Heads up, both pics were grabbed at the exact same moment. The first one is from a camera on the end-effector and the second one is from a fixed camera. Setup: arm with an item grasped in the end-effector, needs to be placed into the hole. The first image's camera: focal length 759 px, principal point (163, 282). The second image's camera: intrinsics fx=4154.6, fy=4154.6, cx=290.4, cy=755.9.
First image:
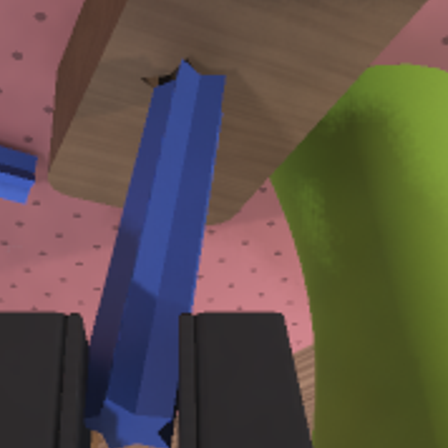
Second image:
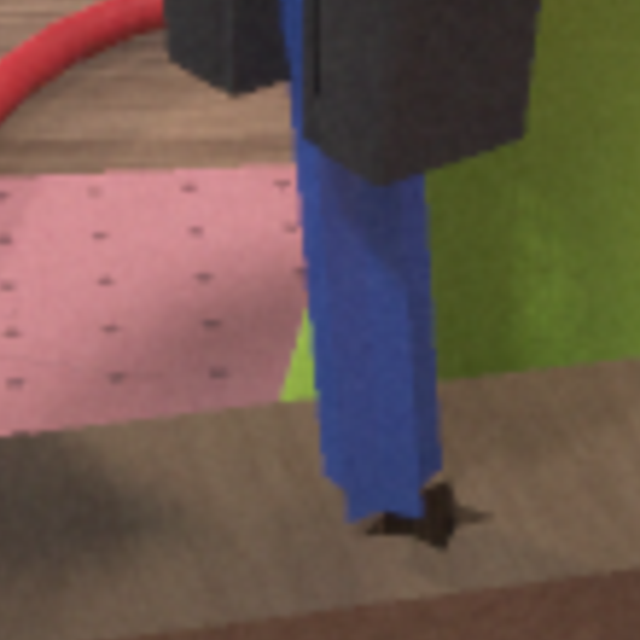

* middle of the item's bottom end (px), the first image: (192, 91)
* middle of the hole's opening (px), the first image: (182, 89)
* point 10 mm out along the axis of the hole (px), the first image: (182, 137)
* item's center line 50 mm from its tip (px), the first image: (141, 348)
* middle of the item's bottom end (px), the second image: (383, 485)
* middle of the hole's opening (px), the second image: (423, 514)
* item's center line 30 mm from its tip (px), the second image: (366, 256)
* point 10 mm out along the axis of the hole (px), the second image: (425, 427)
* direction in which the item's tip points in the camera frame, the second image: [0.07, 0.67, 0.74]
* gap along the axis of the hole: 4.0 mm
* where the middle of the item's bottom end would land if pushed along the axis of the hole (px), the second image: (382, 520)
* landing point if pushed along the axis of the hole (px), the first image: (192, 72)
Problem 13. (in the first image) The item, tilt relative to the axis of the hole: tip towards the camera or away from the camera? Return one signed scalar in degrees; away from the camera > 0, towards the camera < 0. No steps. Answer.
12
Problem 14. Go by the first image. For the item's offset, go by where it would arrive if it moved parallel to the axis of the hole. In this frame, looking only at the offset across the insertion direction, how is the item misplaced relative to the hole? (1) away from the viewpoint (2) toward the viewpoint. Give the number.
2
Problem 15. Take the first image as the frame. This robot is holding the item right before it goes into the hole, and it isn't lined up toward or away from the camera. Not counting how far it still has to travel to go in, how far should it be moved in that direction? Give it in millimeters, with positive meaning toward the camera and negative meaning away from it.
-3.9 mm
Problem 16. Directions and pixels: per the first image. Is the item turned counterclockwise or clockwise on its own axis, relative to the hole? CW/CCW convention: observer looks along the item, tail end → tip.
counterclockwise
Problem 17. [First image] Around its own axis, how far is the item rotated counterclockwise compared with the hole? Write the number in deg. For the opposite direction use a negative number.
22
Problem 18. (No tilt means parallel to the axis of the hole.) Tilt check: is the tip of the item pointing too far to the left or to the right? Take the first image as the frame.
right
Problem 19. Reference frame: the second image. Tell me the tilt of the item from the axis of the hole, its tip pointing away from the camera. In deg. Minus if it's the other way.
13
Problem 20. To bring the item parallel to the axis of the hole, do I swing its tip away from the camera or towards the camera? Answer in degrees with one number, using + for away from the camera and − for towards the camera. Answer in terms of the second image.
-13
